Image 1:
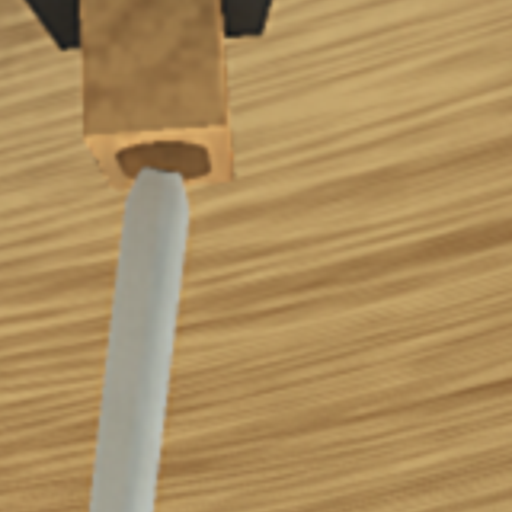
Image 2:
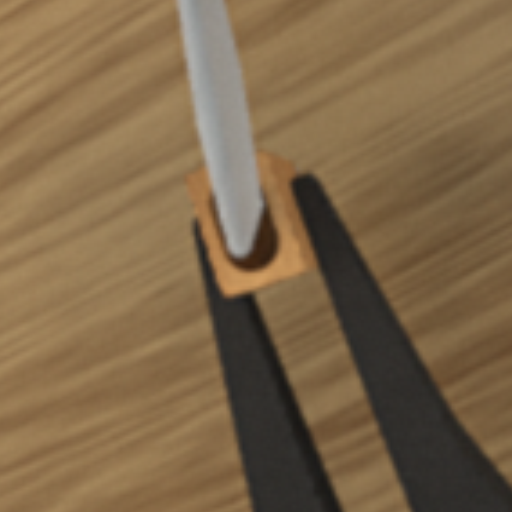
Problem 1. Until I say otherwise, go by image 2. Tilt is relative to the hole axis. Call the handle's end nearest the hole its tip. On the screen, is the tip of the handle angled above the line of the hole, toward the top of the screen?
No

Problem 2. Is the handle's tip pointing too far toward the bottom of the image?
Yes

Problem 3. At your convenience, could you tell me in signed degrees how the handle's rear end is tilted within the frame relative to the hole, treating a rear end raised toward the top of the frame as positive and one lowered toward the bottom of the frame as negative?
+19°

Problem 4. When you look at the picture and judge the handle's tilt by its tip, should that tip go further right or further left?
The tip should go further right.

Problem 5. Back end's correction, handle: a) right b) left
b

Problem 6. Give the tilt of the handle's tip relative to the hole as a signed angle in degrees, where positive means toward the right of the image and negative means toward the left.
-6°

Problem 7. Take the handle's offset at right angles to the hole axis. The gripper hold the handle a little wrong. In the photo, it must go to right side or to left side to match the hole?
Left side

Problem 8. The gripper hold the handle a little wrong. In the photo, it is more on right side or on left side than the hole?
Right side

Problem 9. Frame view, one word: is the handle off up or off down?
down

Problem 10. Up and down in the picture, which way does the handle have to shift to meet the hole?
Up

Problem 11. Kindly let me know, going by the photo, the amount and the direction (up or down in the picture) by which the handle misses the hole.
Down, 1.8 mm

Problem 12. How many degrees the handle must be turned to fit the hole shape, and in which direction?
32° counterclockwise

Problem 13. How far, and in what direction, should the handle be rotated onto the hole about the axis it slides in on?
32 degrees counterclockwise
